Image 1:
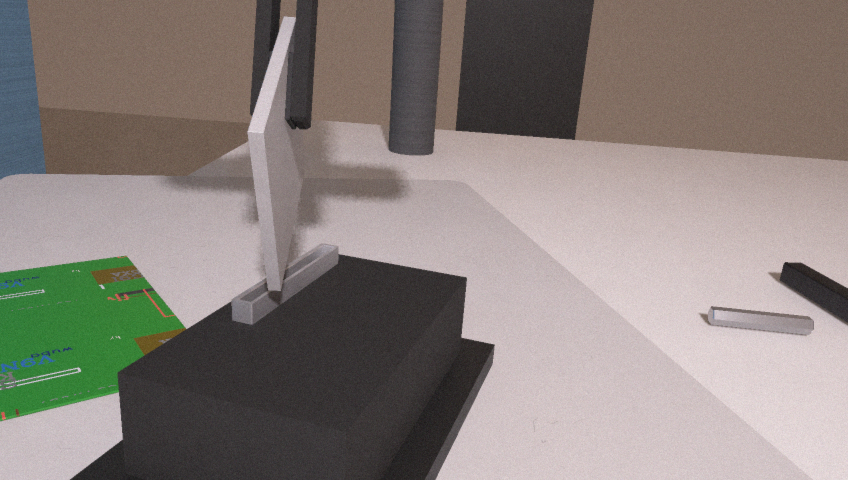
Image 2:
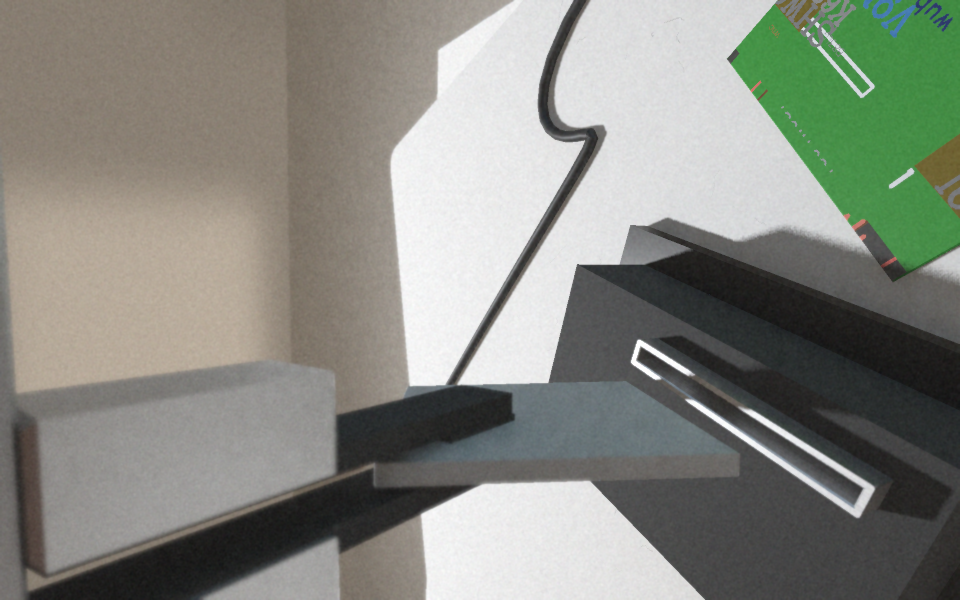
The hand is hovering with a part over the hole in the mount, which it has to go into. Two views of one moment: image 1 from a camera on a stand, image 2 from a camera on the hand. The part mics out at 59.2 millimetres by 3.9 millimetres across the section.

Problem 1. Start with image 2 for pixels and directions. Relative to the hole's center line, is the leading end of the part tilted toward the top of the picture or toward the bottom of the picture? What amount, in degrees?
Down, 10°

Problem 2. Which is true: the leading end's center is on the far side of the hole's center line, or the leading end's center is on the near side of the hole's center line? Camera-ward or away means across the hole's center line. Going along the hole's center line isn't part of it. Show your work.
Image 2: leading end at [669, 416], hole at [727, 412]
Image 1: leading end at [288, 224], hole at [291, 269]
Let g be the gap along the axis, d the offset away from image 2's camera, and s the offset downward in image 2
s ≈ -1.6 mm
In image 2 it looks 11.9 mm out along the axis: 0.6 g + 0.8 d + 0.01 s = 11.9
In image 1 it looks 15.4 mm out along the axis: 0.93 g - 0.35 d + 0.09 s = 15.4
Solving: g = 17.4 mm, d = 1.8 mm
So: Far side

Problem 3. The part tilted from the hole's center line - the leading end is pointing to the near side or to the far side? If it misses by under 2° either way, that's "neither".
Near side

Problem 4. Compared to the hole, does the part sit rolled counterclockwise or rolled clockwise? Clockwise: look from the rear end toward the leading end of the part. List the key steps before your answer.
Across its leading end, its midline runs from [669, 425] to [669, 408]
Matched to the hole, that would run from [667, 424] to [670, 409]
So it's rolled about 20° counterclockwise
So: Counterclockwise

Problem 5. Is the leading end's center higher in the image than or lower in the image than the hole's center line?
Higher

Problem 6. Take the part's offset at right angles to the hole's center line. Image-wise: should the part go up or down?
Down
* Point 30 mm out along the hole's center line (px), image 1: [291, 187]
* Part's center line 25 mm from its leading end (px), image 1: [283, 167]
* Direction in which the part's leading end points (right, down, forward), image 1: [-0.08, 0.70, 0.71]
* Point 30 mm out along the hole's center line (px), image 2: [635, 431]
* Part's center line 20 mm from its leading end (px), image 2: [580, 419]
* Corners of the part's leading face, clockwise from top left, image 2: [626, 381], [740, 453], [739, 476], [626, 395]
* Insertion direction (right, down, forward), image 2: [0.87, -0.04, 0.50]
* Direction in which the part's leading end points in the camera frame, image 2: [1.00, -0.01, 0.05]
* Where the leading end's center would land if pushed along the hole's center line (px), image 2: [719, 406]
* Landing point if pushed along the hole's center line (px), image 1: [288, 271]

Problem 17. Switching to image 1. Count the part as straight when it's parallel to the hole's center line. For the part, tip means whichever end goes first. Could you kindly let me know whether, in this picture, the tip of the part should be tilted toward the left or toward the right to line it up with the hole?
The tip should be tilted toward the left.

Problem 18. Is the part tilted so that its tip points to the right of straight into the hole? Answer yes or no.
yes
